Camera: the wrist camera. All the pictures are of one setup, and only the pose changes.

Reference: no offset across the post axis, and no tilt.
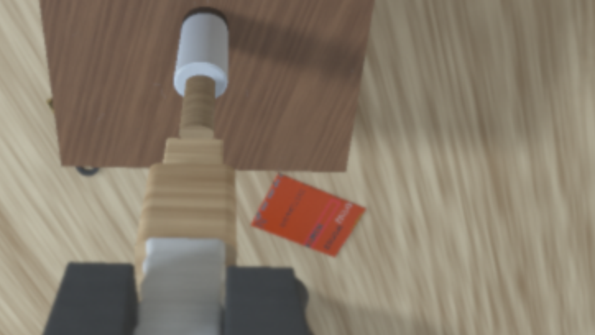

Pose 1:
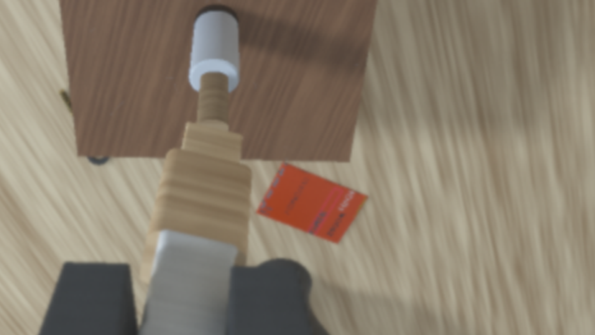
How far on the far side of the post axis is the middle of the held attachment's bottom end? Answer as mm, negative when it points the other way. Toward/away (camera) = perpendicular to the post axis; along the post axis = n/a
-7.2

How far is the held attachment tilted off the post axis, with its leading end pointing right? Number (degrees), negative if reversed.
+3

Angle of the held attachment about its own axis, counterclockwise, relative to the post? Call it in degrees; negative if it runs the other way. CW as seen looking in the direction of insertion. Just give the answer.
-12
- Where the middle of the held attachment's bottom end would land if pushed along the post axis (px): [212, 99]

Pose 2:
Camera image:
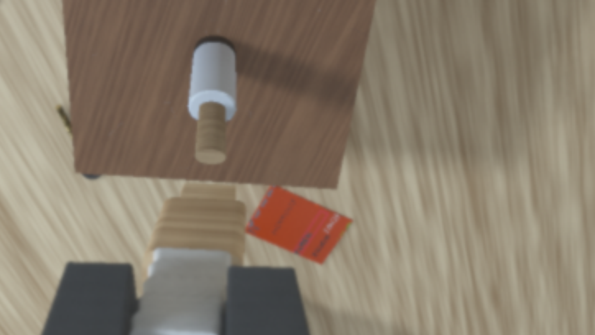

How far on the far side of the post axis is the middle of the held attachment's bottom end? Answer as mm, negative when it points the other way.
-3.4

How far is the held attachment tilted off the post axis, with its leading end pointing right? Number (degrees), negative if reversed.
+3

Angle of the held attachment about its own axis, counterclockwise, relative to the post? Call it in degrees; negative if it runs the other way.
+2
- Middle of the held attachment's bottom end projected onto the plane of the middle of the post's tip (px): [211, 144]

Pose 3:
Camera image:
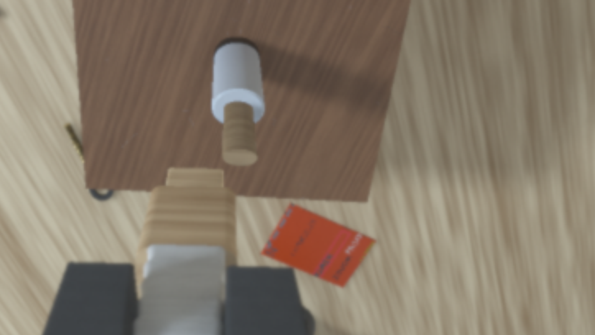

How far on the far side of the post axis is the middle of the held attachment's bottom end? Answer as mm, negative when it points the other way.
+2.6

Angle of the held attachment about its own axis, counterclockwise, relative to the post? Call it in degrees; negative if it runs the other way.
+2
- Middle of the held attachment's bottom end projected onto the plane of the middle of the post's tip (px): [197, 167]

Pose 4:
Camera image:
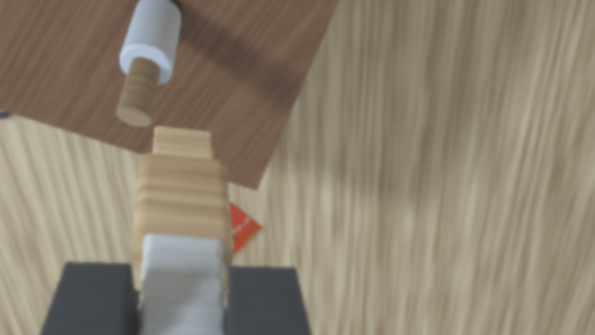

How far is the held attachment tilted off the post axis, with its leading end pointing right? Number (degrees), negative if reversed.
-3

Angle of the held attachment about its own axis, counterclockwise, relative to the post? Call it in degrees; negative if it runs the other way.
+11
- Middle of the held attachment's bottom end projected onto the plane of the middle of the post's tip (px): [184, 121]
